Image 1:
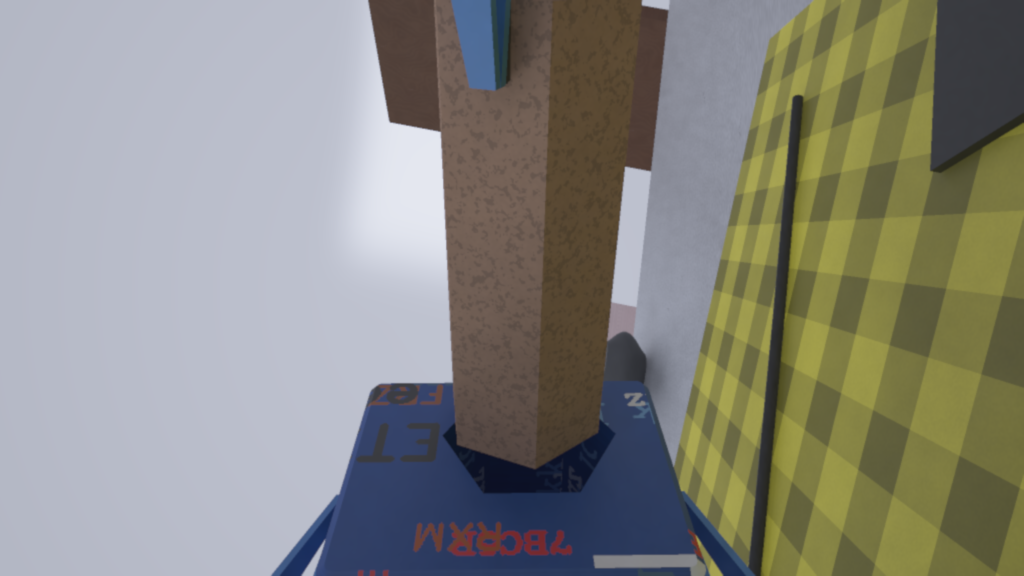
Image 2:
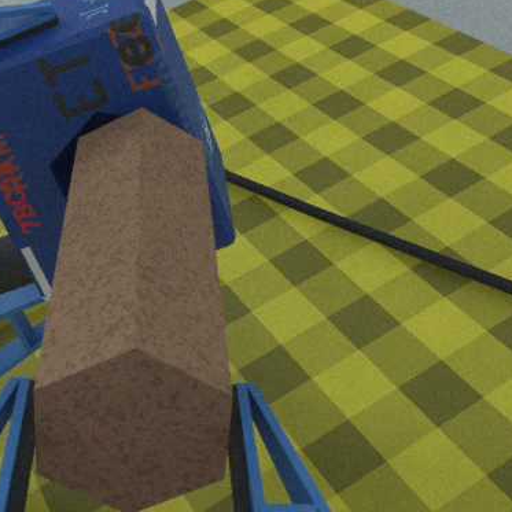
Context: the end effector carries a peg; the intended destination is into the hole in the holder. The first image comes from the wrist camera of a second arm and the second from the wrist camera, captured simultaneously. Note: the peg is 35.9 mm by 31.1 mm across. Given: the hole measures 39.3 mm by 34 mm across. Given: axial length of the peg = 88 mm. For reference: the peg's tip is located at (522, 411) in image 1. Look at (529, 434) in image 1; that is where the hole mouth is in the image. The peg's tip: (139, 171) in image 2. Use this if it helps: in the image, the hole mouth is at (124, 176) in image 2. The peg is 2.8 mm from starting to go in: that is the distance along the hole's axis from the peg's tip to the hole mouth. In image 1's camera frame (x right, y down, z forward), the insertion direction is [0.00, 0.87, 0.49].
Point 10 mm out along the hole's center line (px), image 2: (123, 195)
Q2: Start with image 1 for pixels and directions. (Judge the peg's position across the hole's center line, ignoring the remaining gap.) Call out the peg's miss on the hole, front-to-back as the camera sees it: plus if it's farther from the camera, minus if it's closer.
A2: +5 mm
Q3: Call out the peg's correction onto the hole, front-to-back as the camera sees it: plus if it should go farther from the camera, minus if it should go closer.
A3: -5 mm
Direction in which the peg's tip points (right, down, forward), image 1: [-0.01, 0.87, 0.50]
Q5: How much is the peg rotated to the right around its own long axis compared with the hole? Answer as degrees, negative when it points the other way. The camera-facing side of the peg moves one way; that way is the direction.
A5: -23
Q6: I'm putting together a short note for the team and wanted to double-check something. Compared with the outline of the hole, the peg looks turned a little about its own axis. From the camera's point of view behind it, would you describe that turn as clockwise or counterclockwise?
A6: Clockwise
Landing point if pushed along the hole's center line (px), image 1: (522, 420)
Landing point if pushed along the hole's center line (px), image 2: (139, 166)
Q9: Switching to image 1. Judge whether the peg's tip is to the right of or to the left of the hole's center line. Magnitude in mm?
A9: Left, 2 mm
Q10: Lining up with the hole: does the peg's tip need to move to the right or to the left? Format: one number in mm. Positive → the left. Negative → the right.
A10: -2
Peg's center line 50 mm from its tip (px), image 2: (136, 292)
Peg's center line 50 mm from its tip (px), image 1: (527, 209)
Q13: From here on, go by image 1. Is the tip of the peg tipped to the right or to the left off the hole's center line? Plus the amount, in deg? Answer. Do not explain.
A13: Left, 1 degree
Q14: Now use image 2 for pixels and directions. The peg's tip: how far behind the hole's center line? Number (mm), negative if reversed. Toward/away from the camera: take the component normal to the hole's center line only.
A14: -3
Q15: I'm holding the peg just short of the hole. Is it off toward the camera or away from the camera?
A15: It's off toward the camera.
